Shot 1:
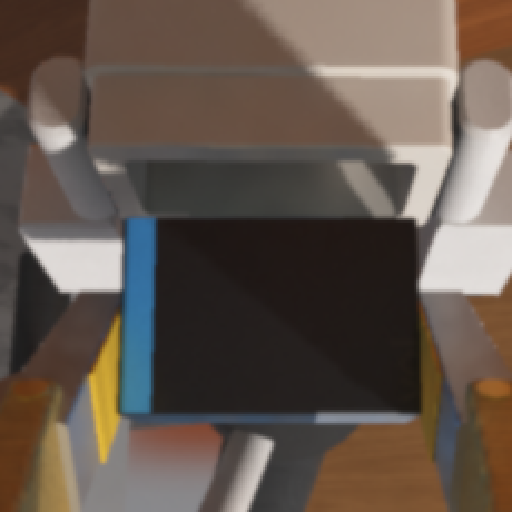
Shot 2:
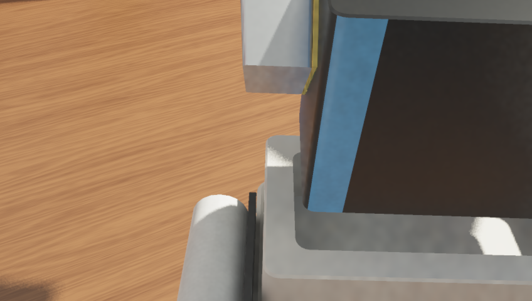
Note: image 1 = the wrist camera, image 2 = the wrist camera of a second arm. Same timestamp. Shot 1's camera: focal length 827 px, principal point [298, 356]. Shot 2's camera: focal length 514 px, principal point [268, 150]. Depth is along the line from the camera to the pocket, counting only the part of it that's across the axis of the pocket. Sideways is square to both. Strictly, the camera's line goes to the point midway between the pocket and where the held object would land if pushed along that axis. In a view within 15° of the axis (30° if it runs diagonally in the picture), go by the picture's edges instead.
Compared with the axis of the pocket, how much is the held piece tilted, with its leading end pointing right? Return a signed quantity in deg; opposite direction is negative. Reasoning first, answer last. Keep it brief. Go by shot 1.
Leading end at [272, 235]
30 mm back along its center line: [271, 400]
If it were straight, that would be at [269, 397]
The difference has a component of 2.0 px right
At about 5.74 px/mm, that's 2.0 / 5.74 = 0.3 mm
Its tail end leans asin(0.3 / 30) = 1° that way, so its leading end points left
So: -1

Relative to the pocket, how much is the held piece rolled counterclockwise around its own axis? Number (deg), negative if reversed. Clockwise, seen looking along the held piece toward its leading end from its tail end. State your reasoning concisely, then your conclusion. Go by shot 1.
Across its leading end, its midline runs from [133, 235] to [410, 235]
Matched to the pocket, that would run from [133, 235] to [410, 235]
So it's rolled about 0°
So: 0

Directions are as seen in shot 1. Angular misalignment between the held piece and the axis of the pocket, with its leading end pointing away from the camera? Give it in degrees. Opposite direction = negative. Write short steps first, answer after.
Leading end at [272, 235]
30 mm back along its center line: [271, 400]
If it were straight, that would be at [269, 397]
The difference has a component of 3.4 px away from the camera
At about 1.11 px/mm, that's 3.4 / 1.11 = 3.1 mm
Its tail end leans asin(3.1 / 30) = 6° that way, so its leading end points toward the camera
So: -6
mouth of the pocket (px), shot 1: [272, 190]
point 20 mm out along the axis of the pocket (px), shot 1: [270, 293]
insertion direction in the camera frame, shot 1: [0.01, -0.97, 0.24]
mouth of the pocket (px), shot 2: [441, 199]
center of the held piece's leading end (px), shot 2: [455, 161]
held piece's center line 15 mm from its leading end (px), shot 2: [487, 90]
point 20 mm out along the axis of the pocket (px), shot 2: [475, 107]
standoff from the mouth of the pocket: 8.9 mm
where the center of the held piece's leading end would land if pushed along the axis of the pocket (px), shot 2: [441, 199]
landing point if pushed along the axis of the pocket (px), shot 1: [272, 190]

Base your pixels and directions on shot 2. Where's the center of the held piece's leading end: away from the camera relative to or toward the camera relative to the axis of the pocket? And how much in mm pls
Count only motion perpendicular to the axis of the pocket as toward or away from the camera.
0.2 mm away

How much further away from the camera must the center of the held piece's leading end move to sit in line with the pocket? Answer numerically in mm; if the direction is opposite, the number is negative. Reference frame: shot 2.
-0.2
